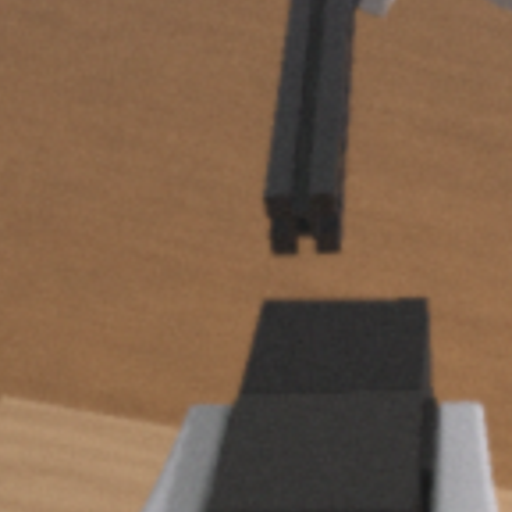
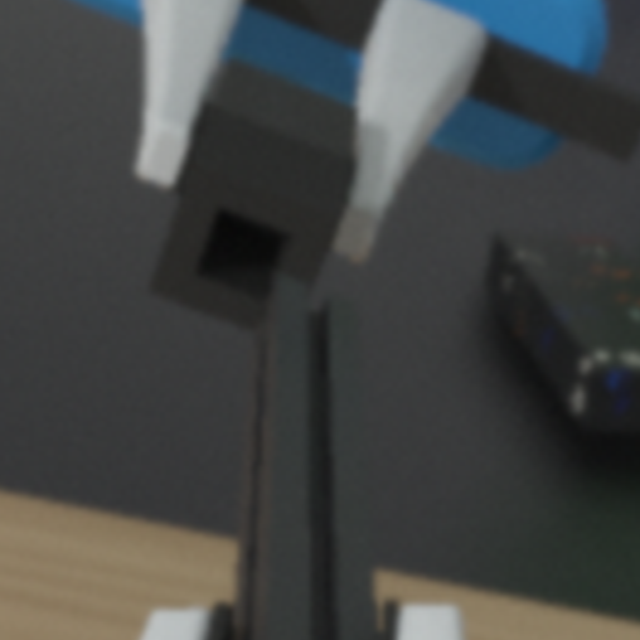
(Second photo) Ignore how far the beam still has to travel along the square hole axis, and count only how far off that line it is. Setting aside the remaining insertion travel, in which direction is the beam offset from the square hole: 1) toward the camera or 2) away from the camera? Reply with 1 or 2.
1

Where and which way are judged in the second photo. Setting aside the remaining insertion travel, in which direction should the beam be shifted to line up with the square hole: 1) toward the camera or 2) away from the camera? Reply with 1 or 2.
2

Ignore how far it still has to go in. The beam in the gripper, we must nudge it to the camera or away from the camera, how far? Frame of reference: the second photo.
Away from the camera, 5.2 mm.

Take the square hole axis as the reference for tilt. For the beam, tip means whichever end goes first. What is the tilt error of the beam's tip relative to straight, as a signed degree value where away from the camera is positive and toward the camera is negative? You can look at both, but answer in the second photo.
+6°

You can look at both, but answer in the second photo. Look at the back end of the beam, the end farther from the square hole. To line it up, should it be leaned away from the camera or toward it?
Away

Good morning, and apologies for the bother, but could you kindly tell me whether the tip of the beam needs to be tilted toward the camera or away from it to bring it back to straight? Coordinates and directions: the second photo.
Toward

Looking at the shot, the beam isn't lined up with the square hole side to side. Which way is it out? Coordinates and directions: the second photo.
Right

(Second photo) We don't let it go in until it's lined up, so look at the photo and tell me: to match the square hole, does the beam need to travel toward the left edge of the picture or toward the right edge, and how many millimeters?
Toward the left edge, 9.5 mm

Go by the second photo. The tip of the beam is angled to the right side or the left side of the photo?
It is angled to the left side.

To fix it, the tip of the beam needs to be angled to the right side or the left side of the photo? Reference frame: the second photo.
It needs to be angled to the right side.
